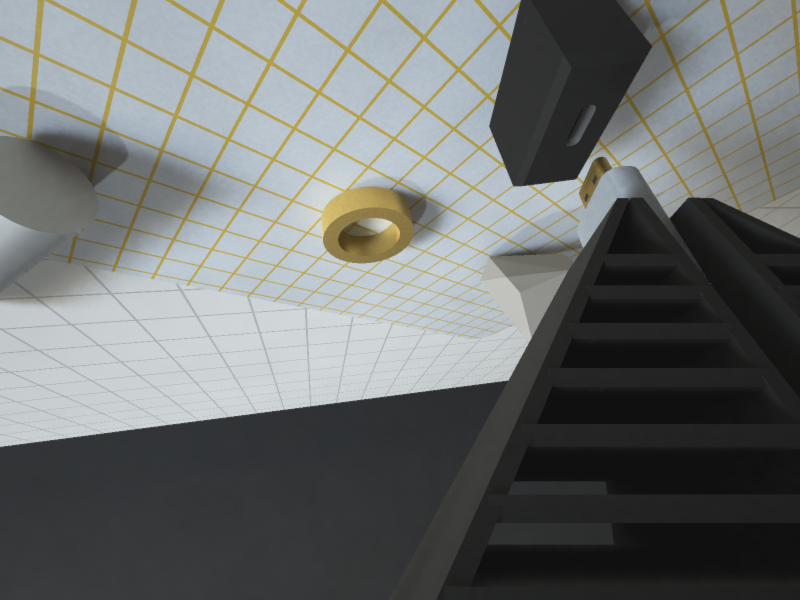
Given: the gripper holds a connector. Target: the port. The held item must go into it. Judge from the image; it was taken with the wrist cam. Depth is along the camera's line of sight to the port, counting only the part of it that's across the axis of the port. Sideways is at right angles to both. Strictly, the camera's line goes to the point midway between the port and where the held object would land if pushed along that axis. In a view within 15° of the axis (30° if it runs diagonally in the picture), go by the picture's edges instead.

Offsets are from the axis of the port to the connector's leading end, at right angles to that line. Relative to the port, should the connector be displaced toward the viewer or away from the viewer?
Toward the viewer
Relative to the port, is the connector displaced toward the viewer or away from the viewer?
Away from the viewer
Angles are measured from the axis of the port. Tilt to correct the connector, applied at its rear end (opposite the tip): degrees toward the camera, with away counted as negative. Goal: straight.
-14°
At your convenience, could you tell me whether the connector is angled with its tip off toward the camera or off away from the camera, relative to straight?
Away
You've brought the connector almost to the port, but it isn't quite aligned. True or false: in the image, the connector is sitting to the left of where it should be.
True
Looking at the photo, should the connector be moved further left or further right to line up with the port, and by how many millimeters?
Further right, 2.1 mm
